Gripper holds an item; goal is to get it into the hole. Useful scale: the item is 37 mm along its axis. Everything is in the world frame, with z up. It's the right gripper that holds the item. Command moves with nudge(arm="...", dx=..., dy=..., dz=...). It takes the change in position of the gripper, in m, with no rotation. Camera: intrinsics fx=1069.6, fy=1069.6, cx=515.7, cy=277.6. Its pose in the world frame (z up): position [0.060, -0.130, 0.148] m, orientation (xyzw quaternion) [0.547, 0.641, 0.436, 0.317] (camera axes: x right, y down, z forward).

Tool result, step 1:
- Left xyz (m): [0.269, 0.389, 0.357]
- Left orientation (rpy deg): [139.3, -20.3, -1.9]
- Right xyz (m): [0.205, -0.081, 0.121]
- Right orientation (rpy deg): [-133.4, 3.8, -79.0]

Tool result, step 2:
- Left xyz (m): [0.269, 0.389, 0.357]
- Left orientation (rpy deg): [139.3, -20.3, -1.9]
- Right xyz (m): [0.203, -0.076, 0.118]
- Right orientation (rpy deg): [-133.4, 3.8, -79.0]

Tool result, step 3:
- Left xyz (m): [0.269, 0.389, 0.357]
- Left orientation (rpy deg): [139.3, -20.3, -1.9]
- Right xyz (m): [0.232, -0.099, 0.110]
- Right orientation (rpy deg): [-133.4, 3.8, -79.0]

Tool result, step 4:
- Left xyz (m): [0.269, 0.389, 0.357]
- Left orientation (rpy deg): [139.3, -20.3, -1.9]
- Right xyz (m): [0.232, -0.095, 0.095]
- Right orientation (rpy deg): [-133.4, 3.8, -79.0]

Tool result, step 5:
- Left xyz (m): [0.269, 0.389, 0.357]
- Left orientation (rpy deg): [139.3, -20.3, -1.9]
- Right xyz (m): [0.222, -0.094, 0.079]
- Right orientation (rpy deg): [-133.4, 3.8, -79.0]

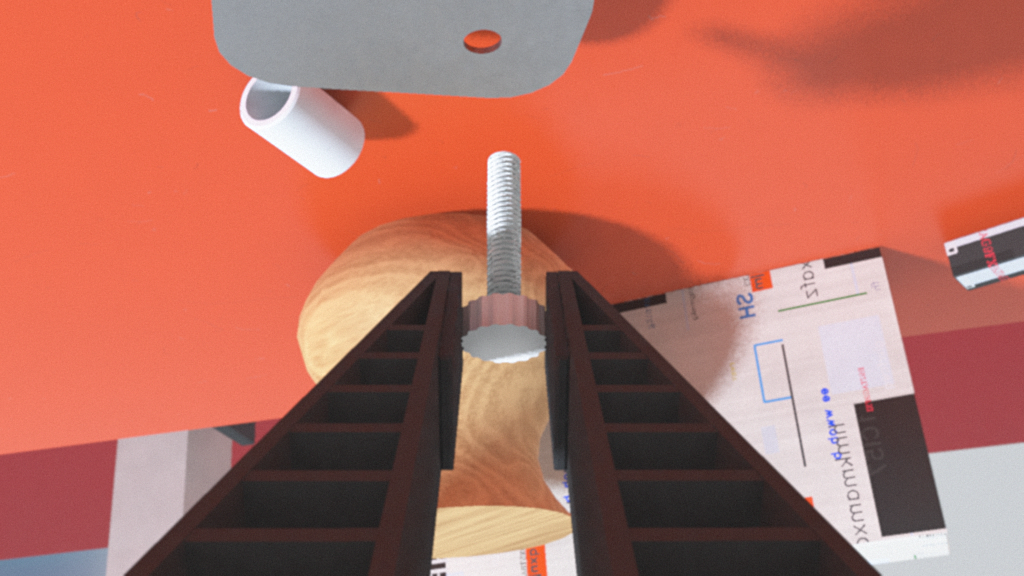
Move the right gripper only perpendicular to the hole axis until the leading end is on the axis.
nudge(arm="right", dx=-0.002, dy=-0.003, dz=0.000)
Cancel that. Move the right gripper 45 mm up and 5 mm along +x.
nudge(arm="right", dx=0.005, dy=0.000, dz=0.045)
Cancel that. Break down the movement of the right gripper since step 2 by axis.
[0.019, -0.018, -0.039]
